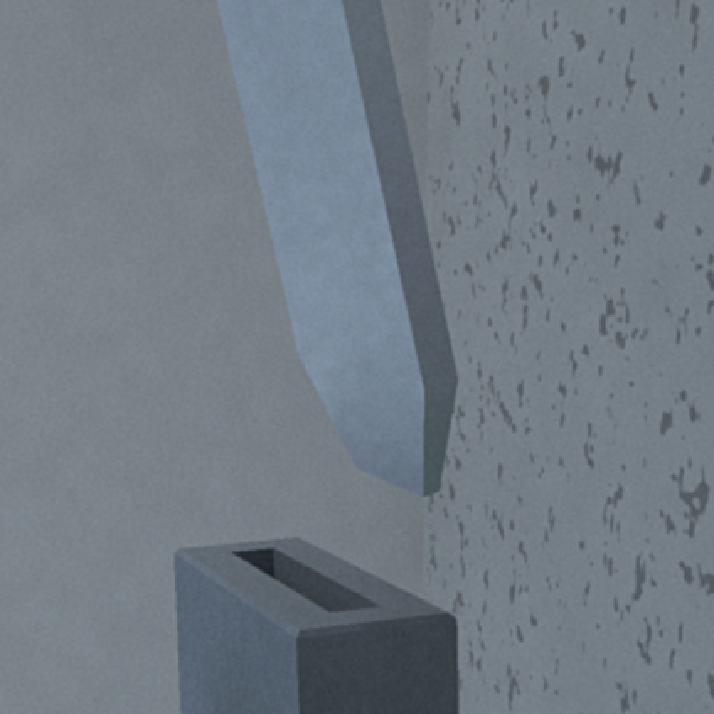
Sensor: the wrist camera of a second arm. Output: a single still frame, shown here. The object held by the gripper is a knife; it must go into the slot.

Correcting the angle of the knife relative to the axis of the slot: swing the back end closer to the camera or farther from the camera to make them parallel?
farther
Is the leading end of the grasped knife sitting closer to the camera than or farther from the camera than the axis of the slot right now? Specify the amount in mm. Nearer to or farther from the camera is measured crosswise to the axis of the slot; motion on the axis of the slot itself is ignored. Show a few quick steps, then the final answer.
Leading end at (395, 479), slot at (298, 576)
Gap along the axis ≈ 8.5 mm
Pushed straight in, it lands at (398, 601)
Its miss has a component of 26.6 px closer to the camera
Scale that way ≈ 3.21 px/mm
Offset = 26.6 / 3.21 = 8.3 mm
=> 8.3 mm closer
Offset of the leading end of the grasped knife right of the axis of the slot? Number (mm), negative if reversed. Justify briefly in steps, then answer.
Leading end at (395, 479), slot at (298, 576)
Gap along the axis ≈ 8.5 mm
Pushed straight in, it lands at (398, 601)
Its miss has a component of 98.8 px right
Scale that way ≈ 14.0 px/mm
Offset = 98.8 / 14.0 = 7.1 mm
=> 7.1
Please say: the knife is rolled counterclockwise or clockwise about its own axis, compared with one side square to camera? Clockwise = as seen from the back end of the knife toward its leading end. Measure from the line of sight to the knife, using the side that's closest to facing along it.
counterclockwise
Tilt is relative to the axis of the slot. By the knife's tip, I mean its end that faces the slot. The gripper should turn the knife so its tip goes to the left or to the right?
So the tip goes to the left.
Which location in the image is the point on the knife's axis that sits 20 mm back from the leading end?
(331, 189)
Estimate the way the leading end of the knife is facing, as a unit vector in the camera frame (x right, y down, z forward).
[0.23, 0.95, 0.22]
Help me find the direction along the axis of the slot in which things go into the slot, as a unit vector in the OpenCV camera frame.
[0.04, 0.99, 0.11]
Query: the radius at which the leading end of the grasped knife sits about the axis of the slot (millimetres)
10.9
